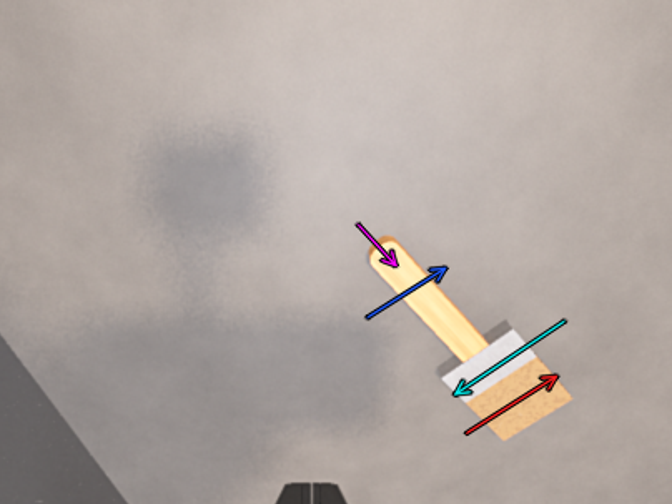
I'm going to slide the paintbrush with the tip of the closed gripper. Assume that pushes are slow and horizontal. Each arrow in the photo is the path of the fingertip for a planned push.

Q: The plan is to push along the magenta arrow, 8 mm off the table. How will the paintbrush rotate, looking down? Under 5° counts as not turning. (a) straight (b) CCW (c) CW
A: a
